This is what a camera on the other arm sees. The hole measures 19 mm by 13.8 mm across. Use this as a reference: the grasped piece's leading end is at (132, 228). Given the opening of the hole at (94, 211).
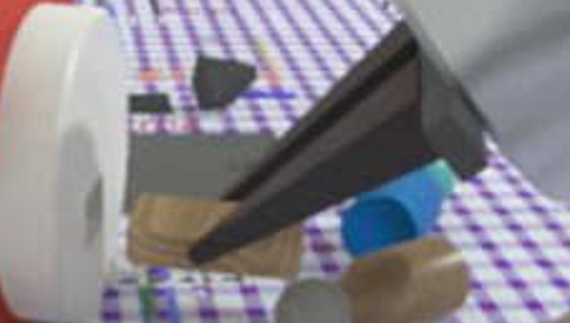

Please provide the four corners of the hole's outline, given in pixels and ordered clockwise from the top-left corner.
(103, 170), (103, 222), (85, 253), (85, 200)
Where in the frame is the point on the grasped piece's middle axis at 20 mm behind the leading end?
(214, 236)
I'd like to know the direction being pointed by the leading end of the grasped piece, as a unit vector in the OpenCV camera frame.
[-0.99, -0.11, 0.12]
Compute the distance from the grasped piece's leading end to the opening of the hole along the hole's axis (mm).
10
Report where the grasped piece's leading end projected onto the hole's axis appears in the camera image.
(133, 215)
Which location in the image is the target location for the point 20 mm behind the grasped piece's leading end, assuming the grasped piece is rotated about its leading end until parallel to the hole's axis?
(214, 236)
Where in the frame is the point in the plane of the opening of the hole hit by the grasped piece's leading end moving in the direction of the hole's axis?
(93, 225)
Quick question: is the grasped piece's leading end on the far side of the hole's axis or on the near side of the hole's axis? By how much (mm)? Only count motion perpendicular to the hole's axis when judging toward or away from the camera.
Hard to tell from this view: probably between 2 mm to the near side and 10 mm to the far side. A closer look or another angle would help.
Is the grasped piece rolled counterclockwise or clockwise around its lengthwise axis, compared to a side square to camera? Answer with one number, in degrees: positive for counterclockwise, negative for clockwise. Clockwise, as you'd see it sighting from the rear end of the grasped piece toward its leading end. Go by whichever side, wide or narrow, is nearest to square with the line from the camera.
33
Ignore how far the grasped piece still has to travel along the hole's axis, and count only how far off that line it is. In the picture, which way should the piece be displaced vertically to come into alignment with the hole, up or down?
Up
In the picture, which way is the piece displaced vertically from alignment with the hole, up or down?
Down
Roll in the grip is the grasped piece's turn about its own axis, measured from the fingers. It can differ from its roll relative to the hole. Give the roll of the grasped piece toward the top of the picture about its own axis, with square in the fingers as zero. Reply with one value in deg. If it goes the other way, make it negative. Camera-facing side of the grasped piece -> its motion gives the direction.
-8
